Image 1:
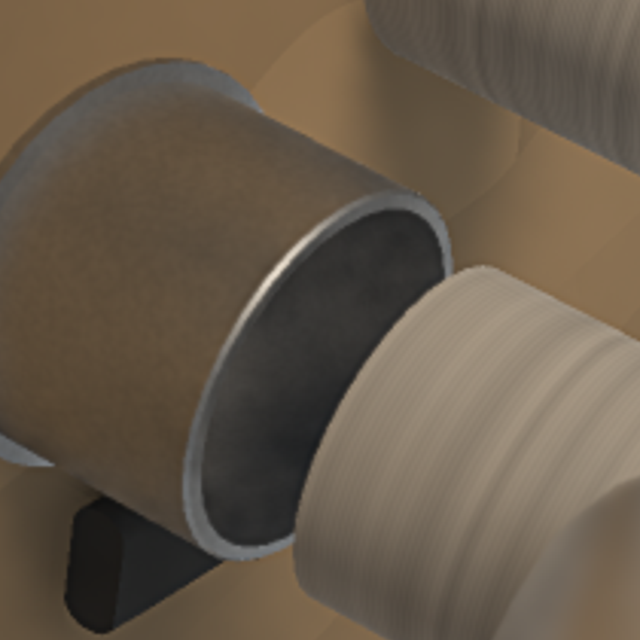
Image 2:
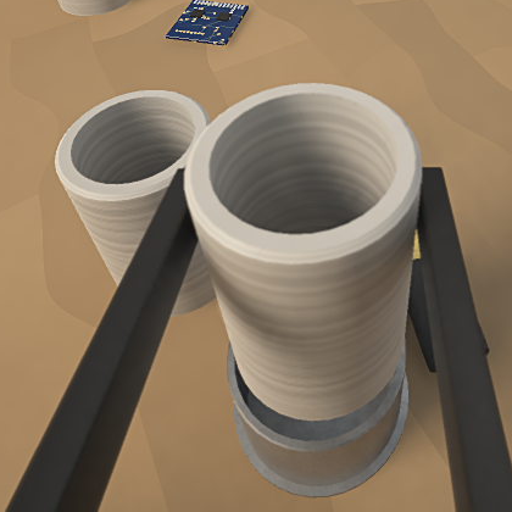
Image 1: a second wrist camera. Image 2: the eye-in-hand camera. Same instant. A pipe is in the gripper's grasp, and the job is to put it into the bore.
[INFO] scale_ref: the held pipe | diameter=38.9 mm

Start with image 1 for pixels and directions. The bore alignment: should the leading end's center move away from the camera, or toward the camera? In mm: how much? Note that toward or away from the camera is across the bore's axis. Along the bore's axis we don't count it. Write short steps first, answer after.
Image 1: leading end at (413, 436), bore at (333, 381)
Image 2: leading end at (320, 327), bore at (317, 348)
Let g be the gap along the axis, d the offset away from image 1's camera, and s the offset downward in image 1
s ≈ 1.0 mm
In image 1 it looks 9.6 mm out along the axis: 0.9 g + 0.43 d = 9.6
In image 2 it looks 4.2 mm out along the axis: 0.41 g + 0.79 d - 0.46 s = 4.2
Solving: g = 10.4 mm, d = 0.5 mm
Final answer: 0.5 mm toward
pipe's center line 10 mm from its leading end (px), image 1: (495, 479)
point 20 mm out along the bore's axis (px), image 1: (495, 468)
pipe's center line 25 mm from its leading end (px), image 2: (314, 266)
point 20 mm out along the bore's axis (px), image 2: (312, 307)
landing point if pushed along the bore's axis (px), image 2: (321, 347)
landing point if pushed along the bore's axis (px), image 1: (331, 391)
